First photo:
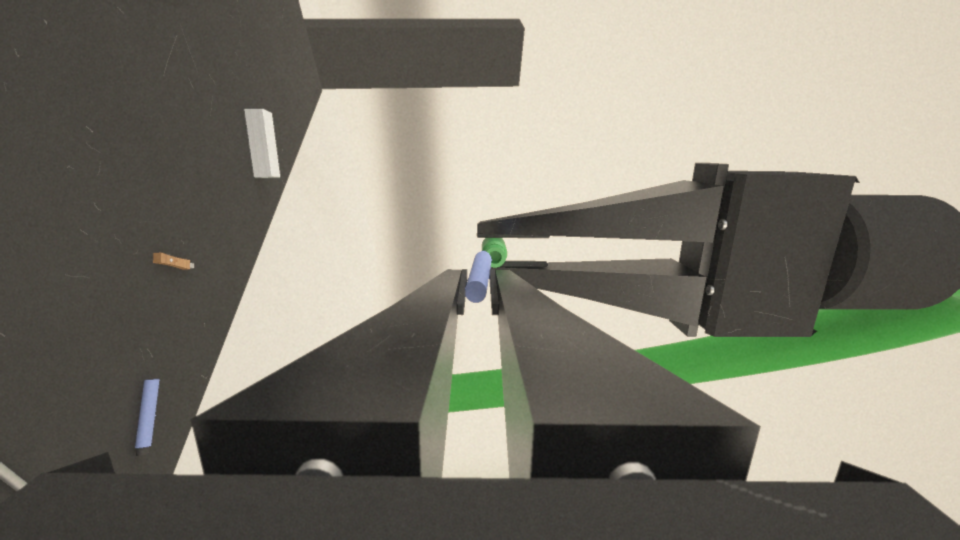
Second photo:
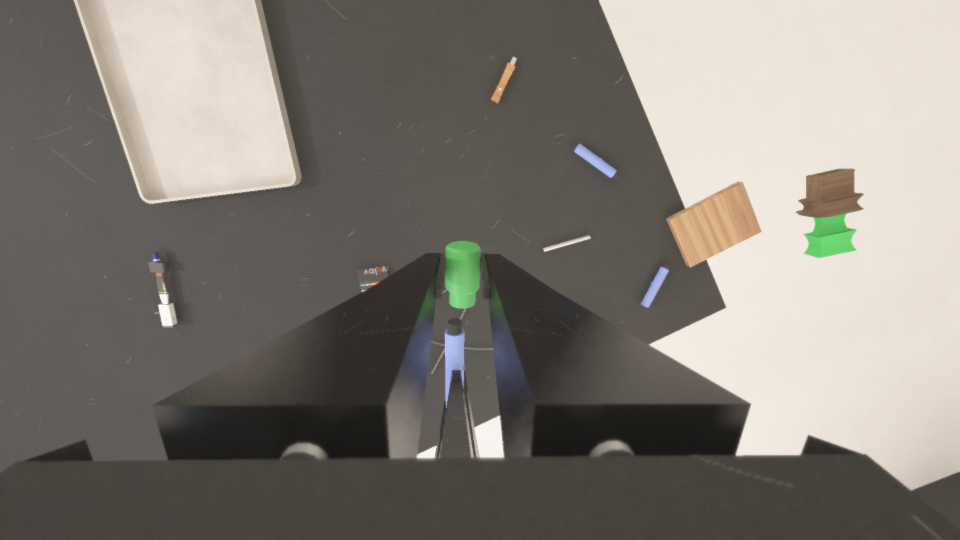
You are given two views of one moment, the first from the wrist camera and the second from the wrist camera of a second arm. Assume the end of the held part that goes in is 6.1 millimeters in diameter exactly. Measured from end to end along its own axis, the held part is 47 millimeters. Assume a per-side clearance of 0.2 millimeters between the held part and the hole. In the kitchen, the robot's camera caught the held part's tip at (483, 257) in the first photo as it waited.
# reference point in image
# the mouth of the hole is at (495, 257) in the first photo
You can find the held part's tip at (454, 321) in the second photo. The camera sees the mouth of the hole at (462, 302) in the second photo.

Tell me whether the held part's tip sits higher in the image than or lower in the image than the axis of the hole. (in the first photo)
higher
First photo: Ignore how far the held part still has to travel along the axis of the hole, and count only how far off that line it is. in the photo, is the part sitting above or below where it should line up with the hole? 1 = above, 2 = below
1
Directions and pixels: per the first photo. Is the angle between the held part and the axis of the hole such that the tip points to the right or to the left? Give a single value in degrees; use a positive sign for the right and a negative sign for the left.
4
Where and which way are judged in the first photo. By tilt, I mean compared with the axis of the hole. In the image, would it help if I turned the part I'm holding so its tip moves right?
No
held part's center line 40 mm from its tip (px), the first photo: (477, 285)
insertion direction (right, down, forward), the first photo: [0.00, -0.29, 0.96]
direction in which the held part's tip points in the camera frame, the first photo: [0.06, -0.29, 0.95]
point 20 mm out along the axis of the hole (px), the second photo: (461, 346)
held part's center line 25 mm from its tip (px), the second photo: (454, 369)
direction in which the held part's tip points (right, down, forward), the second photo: [0.03, -0.91, -0.41]
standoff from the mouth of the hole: 0.0116 m
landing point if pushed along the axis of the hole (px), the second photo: (454, 296)
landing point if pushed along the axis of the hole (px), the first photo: (483, 251)
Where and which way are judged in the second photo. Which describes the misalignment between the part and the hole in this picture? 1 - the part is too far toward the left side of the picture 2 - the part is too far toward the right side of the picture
1
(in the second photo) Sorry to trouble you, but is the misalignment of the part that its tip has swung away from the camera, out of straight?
No
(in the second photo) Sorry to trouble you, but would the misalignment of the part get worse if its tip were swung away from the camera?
No
